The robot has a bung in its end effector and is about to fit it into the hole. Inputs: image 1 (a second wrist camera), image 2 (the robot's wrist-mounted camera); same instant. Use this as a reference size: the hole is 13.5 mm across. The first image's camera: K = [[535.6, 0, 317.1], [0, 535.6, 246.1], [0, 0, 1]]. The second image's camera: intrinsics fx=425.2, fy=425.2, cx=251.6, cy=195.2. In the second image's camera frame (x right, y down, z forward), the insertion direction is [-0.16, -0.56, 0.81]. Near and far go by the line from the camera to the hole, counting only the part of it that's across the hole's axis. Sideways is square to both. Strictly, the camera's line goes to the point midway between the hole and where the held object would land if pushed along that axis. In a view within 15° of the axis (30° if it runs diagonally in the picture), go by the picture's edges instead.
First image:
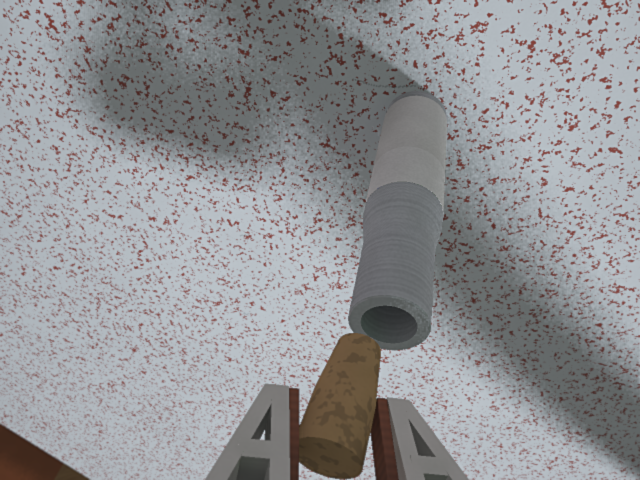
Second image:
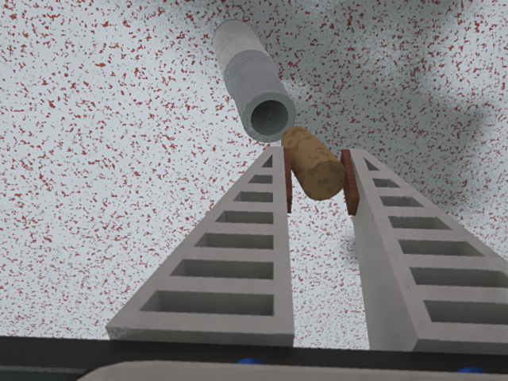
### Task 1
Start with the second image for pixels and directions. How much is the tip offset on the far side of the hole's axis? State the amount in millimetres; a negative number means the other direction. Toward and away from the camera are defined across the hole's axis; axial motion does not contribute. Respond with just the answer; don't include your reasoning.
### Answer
6

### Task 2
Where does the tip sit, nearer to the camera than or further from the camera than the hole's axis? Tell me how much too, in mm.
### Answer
6 mm further

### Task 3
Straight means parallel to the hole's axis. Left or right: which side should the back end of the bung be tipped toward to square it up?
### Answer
Left

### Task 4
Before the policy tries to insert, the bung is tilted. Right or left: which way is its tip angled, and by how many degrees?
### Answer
Left, 4 degrees

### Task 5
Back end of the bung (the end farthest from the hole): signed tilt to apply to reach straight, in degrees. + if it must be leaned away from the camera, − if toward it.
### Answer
-3°

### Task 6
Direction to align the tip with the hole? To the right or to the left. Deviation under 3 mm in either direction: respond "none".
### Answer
Left

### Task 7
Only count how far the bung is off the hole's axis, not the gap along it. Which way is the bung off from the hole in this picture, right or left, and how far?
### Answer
Right, 4 mm

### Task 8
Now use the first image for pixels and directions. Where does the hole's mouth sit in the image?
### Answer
[388, 325]

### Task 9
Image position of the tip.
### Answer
[359, 348]

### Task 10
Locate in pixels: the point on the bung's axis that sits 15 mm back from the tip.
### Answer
[342, 405]

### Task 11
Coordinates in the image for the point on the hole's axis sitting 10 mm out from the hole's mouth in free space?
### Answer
[384, 359]

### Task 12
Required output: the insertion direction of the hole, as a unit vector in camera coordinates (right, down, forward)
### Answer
[0.20, -0.65, 0.73]

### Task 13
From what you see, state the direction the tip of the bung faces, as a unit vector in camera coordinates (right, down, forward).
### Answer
[0.28, -0.62, 0.73]

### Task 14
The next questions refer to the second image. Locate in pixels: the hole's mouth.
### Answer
[269, 118]

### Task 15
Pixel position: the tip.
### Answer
[294, 139]

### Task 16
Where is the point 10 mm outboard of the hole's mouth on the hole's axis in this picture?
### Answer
[275, 130]

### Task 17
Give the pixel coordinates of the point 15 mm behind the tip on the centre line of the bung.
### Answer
[310, 161]

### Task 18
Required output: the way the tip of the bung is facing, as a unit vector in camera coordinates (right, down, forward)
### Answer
[-0.25, -0.56, 0.79]

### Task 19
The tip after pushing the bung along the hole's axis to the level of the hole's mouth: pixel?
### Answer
[287, 124]

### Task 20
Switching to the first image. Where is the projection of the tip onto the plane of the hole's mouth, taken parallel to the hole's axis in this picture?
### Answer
[366, 309]

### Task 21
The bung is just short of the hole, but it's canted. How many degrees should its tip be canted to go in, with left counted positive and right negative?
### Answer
+5°

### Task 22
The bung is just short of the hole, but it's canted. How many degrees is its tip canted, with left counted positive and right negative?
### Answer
-5°
